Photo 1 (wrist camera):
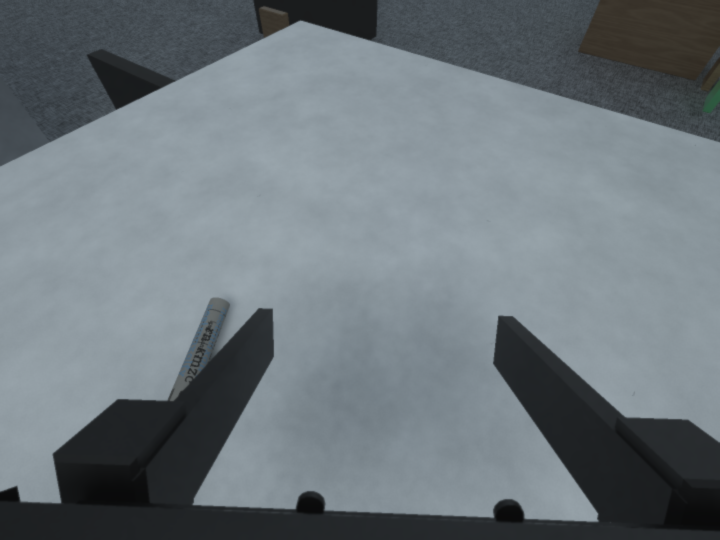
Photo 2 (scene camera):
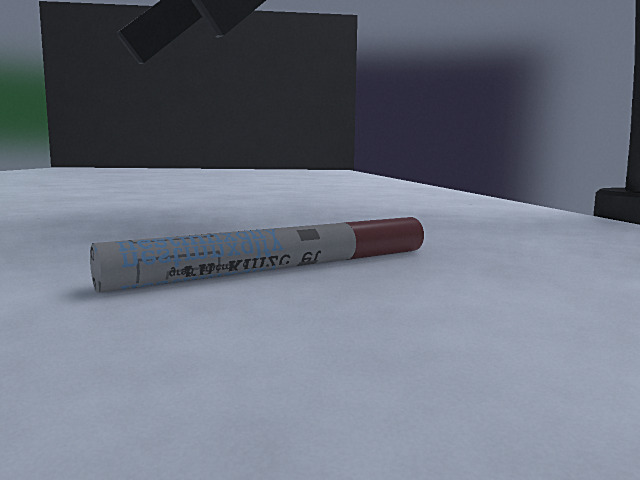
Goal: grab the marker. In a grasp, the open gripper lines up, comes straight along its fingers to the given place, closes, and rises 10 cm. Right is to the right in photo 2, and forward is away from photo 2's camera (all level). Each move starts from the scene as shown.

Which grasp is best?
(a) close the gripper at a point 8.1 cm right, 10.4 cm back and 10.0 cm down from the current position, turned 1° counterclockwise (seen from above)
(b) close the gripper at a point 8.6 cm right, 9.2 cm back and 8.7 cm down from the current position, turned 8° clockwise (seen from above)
(a)

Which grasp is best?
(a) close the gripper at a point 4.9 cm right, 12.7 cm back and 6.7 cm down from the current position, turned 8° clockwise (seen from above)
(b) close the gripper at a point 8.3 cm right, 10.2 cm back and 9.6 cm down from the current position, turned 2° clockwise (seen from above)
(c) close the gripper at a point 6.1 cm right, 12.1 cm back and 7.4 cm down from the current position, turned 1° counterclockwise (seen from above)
(b)

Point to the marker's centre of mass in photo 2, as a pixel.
[285, 247]

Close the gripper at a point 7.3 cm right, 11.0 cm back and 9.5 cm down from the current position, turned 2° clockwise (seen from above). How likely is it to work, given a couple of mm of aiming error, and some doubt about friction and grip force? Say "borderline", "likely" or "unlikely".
likely

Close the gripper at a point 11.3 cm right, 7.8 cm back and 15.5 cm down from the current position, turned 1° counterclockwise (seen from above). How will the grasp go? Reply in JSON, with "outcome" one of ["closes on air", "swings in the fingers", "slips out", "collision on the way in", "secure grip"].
{"outcome": "collision on the way in"}

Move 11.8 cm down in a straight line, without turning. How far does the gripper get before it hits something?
About 10.3 cm
